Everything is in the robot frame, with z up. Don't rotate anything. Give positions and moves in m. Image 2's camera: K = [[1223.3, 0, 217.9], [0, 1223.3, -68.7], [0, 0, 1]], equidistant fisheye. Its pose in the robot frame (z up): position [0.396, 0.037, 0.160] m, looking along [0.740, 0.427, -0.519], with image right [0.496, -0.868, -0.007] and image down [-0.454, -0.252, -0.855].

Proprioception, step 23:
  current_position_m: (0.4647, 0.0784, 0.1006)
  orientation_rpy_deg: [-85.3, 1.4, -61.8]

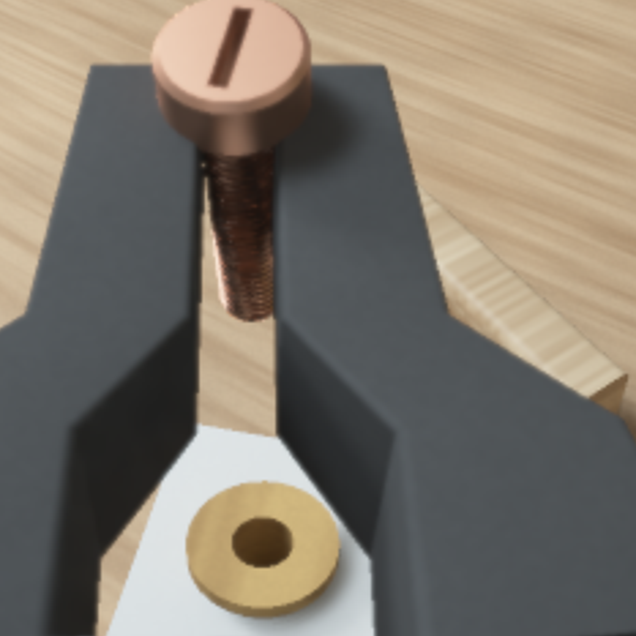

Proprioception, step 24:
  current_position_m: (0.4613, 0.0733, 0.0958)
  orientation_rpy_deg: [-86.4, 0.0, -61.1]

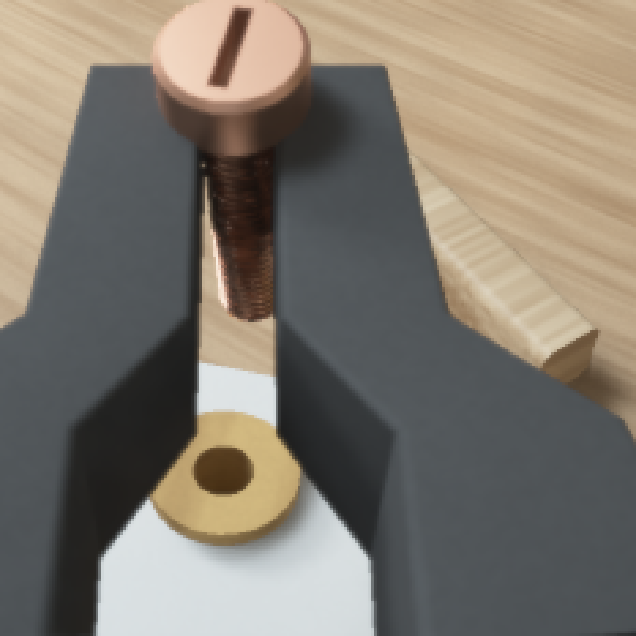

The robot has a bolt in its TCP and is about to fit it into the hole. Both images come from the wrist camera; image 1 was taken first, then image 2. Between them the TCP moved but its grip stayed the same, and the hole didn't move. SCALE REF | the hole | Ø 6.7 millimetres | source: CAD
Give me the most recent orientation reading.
[-86.4, 0.0, -61.1]
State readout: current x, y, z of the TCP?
(0.4613, 0.0733, 0.0958)
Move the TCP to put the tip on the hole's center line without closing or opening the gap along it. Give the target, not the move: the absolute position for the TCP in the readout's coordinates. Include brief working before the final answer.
Now at (0.4613, 0.0733, 0.0958)
Move by (-0.0024, 0.0019, 0.0000)
x: 0.4613 - 0.0024 = 0.4589
y: 0.0733 + 0.0019 = 0.0752
z: 0.0958 + 0.0000 = 0.0958
Final answer: (0.4589, 0.0752, 0.0958)
